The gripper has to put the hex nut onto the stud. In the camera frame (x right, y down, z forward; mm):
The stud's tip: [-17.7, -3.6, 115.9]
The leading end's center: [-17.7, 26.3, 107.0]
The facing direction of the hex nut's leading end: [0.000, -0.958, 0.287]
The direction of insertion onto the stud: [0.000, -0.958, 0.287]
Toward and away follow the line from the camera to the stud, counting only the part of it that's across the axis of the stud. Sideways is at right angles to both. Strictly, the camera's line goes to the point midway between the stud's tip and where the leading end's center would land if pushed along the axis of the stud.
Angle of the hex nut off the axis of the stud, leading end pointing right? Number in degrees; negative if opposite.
0.0
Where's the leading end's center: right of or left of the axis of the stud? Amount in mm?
0 mm
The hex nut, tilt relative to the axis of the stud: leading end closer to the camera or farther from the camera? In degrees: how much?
0.0°
